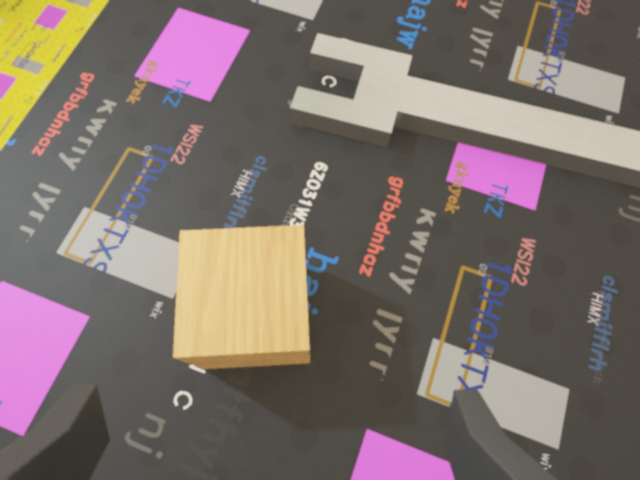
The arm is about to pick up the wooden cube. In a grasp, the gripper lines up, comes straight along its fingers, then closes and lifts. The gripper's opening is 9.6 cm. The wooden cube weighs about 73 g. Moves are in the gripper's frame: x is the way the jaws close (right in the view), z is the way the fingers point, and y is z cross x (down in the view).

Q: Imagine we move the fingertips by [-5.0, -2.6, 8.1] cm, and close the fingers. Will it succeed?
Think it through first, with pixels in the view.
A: Open fingertips: [55, 216] and [287, 220]
Their height above the table: 4.6 cm
Way in: a finger hits the wooden cube at [286, 259].
Answer: No.
